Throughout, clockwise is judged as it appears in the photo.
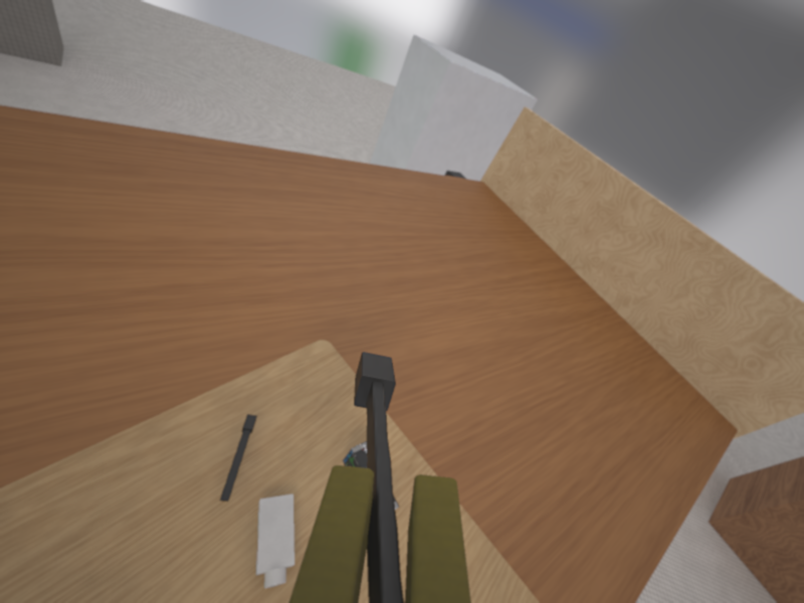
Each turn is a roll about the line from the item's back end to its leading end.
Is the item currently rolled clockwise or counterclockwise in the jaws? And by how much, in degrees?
11° clockwise
